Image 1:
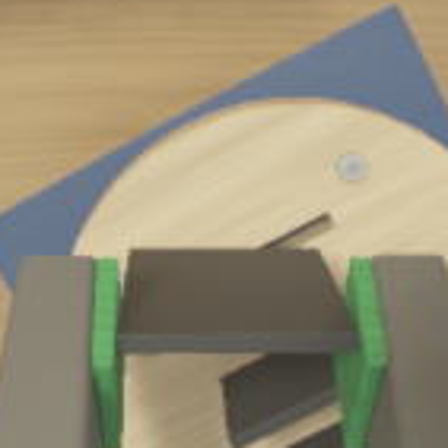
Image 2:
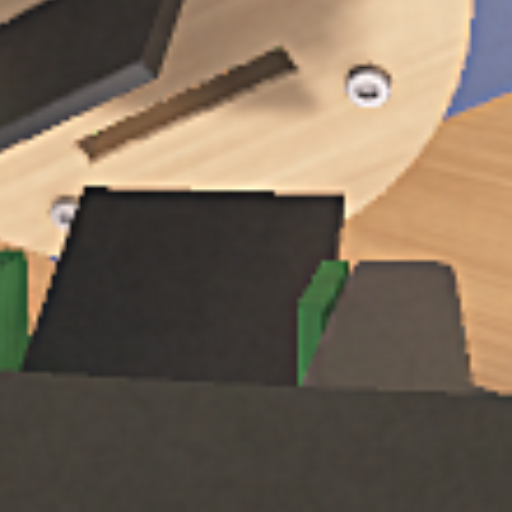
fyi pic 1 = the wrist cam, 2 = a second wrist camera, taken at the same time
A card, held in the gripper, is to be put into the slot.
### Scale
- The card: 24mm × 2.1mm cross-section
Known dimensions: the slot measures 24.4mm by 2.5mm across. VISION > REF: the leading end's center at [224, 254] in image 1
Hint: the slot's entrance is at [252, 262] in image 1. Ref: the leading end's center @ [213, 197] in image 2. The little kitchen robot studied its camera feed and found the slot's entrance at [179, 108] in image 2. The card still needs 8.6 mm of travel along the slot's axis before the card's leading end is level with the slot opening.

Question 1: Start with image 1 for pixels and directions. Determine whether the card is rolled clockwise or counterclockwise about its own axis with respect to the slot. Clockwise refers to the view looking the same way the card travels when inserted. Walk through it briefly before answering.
Across its leading end, its midline runs from [129, 255] to [317, 254]
Matched to the slot, that would run from [141, 298] to [307, 211]
So it's rolled about 28° clockwise
Answer: Clockwise

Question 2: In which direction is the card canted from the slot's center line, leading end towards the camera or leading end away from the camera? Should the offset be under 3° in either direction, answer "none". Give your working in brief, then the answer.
If it were straight, the card would be seen about 16° from end-on
It's seen about 16° from end-on
Its rear end leans 16 - 16 = 0°
Answer: none

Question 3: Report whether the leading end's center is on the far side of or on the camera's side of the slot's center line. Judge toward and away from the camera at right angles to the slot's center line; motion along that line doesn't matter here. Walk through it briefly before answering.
Image 1: leading end at [224, 254], slot at [252, 262]
Image 2: leading end at [213, 197], slot at [179, 108]
Let g be the gap along the axis, d the offset away from image 1's camera, and s the offset to the right in image 1
s ≈ -3.4 mm
In image 1 it looks -1.8 mm out along the axis: 0.29 g + 0.96 d + 0.04 s = -1.8
In image 2 it looks 6.9 mm out along the axis: 0.64 g - 0.65 d + 0.42 s = 6.9
Solving: g = 8.6 mm, d = -4.3 mm
Answer: Camera's side
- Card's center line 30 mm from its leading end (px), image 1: [237, 337]
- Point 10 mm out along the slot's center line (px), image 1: [258, 284]
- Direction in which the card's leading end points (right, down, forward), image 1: [-0.02, -0.38, 0.93]
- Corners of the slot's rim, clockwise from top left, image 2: [73, 144], [280, 49], [295, 69], [88, 161]
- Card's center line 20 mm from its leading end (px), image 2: [172, 362]
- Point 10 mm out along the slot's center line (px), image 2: [158, 177]
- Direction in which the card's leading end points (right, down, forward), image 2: [0.08, -0.63, 0.77]
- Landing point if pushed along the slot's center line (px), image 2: [228, 137]
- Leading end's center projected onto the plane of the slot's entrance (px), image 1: [221, 237]

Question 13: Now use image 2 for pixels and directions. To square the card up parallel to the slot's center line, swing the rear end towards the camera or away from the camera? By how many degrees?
0°
